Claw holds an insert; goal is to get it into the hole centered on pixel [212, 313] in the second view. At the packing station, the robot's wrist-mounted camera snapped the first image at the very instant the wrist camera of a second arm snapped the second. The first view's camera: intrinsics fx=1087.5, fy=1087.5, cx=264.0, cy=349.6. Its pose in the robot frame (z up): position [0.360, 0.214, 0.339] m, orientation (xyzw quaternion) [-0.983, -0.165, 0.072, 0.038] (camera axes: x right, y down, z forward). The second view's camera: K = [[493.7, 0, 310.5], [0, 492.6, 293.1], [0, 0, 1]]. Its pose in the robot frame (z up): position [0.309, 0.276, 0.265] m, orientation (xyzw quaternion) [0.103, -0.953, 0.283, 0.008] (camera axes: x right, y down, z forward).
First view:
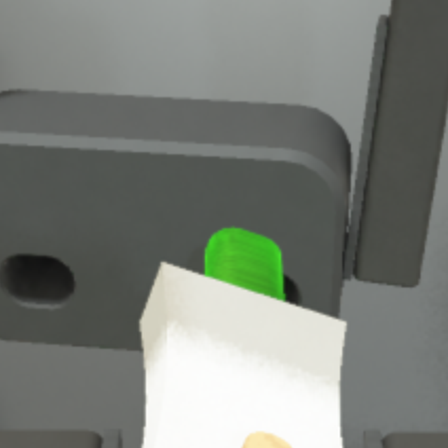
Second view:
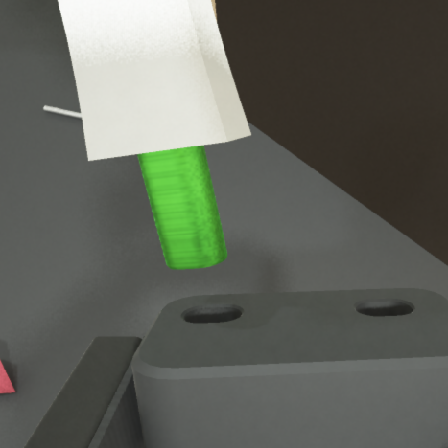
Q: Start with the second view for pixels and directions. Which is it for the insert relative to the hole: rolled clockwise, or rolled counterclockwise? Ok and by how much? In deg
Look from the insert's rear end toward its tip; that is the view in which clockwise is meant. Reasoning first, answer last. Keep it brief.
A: Across its tip, its midline runs from (172, 263) to (224, 260)
Matched to the hole, that would run from (168, 266) to (227, 257)
So it's rolled about 20° clockwise
Answer: 20° clockwise

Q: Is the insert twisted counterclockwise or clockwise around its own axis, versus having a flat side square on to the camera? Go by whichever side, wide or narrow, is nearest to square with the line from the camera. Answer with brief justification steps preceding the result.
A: Across its tip, its midline runs from (172, 263) to (224, 260)
Square to the camera, that would run from (168, 268) to (226, 255)
So it's rolled about 32° clockwise
Answer: clockwise

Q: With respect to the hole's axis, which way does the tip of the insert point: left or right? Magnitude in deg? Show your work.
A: Tip at (197, 261)
30 mm back along its center line: (148, 58)
If it were straight, that would be at (178, 56)
The difference has a component of 29.7 px left
At about 7.43 px/mm, that's 29.7 / 7.43 = 4.0 mm
Its rear end leans asin(4.0 / 30) = 8° that way, so its tip points right
Answer: 8° right

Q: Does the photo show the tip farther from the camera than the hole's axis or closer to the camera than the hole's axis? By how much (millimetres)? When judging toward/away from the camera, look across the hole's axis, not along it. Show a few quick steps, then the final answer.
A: The second view: tip at (197, 261), hole at (212, 313)
The first view: tip at (243, 254), hole at (260, 297)
Let g be the gap along the axis, d the offset away from the second view's camera, and s the offset to the right in the second view
s ≈ -1.8 mm
In the second view it looks 8.5 mm out along the axis: 0.93 g + 0.38 d = 8.5
In the first view it looks -5.0 mm out along the axis: 0.5 g + 0.81 d + 0.31 s = -5.0
Solving: g = 15.2 mm, d = -14.9 mm
Answer: 14.9 mm closer
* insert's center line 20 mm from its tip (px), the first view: (243, 331)
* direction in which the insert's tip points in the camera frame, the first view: [-0.01, -0.52, 0.85]
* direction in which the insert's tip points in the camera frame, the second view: [0.15, 0.92, 0.36]
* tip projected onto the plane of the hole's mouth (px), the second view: (206, 346)
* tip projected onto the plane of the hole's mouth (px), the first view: (258, 207)

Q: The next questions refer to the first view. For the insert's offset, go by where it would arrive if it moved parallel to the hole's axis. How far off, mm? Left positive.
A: 4.0 mm

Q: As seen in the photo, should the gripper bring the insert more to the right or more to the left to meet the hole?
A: It should bring it more to the right.
